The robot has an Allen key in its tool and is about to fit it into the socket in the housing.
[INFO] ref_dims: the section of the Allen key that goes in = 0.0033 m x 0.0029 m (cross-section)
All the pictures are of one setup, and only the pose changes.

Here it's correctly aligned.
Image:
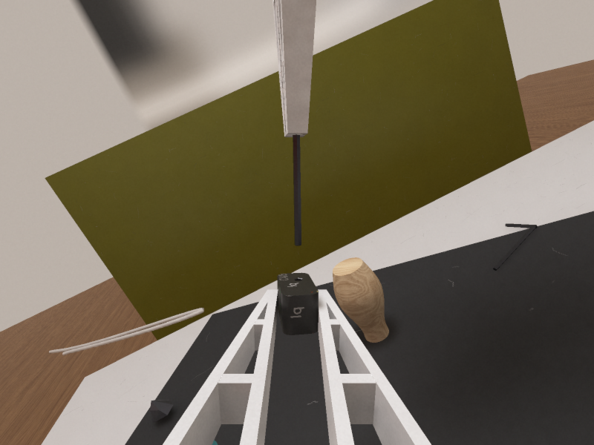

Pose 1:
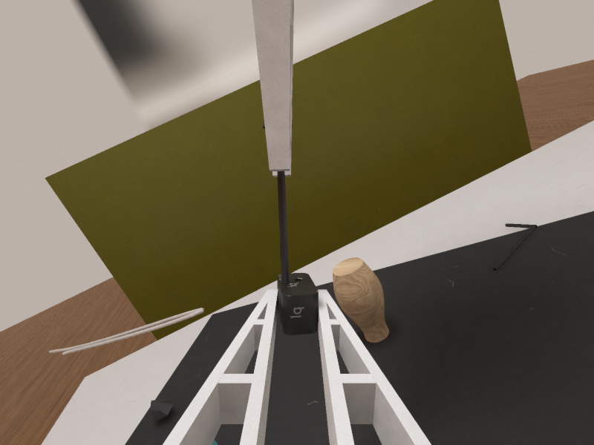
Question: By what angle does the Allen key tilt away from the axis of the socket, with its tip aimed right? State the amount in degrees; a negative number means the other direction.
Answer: 1.1
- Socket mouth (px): (298, 279)
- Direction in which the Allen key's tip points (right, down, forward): [0.04, 1.00, 0.00]

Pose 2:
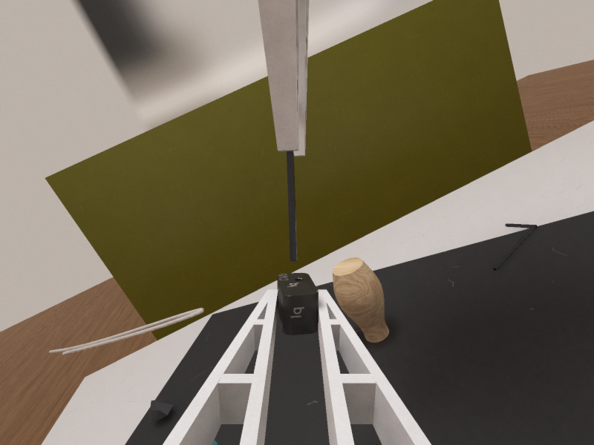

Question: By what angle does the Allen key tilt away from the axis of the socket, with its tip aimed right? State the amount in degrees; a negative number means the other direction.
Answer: 0.9
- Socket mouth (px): (298, 279)
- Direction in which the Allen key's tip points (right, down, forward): [0.03, 1.00, 0.06]
